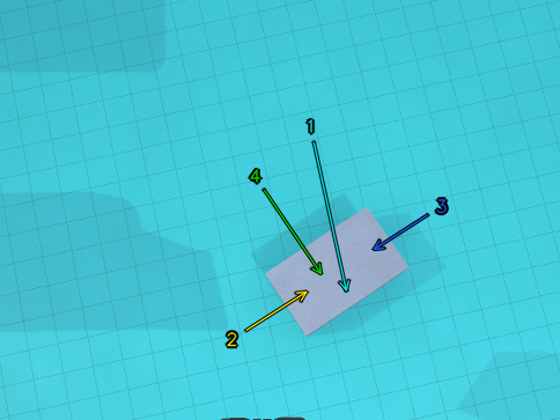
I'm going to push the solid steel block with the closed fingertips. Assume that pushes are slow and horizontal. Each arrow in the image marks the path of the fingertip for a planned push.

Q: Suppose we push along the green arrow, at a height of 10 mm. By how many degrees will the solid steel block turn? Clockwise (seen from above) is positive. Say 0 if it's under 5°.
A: -47
